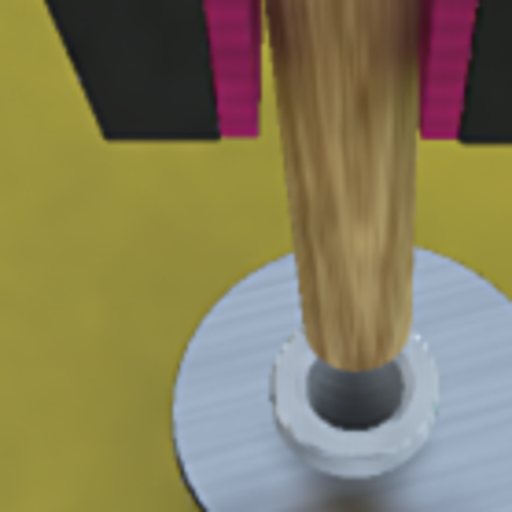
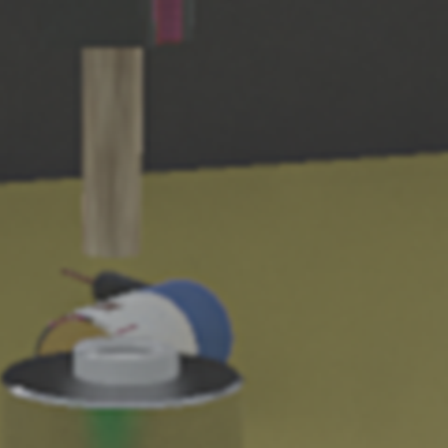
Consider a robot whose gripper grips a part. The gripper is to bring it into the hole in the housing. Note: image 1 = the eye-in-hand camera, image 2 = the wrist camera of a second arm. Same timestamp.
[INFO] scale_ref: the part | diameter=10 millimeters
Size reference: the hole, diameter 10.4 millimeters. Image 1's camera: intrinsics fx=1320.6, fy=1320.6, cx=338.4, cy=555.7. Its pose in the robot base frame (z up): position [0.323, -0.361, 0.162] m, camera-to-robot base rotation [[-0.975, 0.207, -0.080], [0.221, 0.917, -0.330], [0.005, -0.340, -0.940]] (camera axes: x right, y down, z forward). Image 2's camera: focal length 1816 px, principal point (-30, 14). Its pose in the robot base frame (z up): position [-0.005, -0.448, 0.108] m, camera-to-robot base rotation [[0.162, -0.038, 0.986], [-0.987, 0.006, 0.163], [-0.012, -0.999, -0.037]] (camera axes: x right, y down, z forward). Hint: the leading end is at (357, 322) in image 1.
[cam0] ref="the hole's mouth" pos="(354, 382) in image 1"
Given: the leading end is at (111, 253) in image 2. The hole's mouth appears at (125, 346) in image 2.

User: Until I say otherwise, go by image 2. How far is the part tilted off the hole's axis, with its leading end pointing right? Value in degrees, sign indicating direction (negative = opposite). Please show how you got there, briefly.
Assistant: Leading end at (111, 253)
30 mm back along its center line: (112, 79)
If it were straight, that would be at (110, 79)
The difference has a component of 2.2 px right
At about 5.81 px/mm, that's 2.2 / 5.81 = 0.4 mm
Its tail end leans asin(0.4 / 30) = 1° that way, so its leading end points left
Answer: -1
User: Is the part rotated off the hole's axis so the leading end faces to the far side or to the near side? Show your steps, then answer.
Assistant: If it were straight, the part would be seen about 80° from end-on
It's seen about 83° from end-on
Its tail end leans 83 - 80 = 3° to the far side, so its leading end points to the near side
Answer: Near side
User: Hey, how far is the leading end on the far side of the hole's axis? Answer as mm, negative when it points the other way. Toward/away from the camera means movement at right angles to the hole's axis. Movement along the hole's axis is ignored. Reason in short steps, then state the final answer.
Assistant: Image 2: leading end at (111, 253), hole at (125, 346)
Image 1: leading end at (357, 322), hole at (354, 382)
Let g be the gap along the axis, d the offset away from image 2's camera, and s the offset to the right in image 2
s ≈ -2.2 mm
In image 2 it looks 15.9 mm out along the axis: 0.98 g + 0.22 d = 15.9
In image 1 it looks 0.0 mm across the axis (right is positive): -0.94 d - 0.34 s = 0.0
Solving: g = 16.0 mm, d = 0.8 mm
Answer: 0.8
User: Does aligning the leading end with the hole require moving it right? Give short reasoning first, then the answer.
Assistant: Leading end at (111, 253), hole at (125, 346)
Gap along the axis ≈ 16.2 mm
Pushed straight in, it lands at (112, 345)
Its miss has a component of 12.7 px left
Scale that way ≈ 5.8 px/mm
Offset = 12.7 / 5.8 = 2.2 mm
Answer: Yes
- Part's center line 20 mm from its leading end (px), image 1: (351, 192)
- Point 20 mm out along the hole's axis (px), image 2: (124, 231)
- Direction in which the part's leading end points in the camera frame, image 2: [0.00, 1.00, 0.00]
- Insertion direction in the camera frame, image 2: [0.01, 1.00, 0.04]
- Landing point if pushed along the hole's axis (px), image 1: (354, 402)
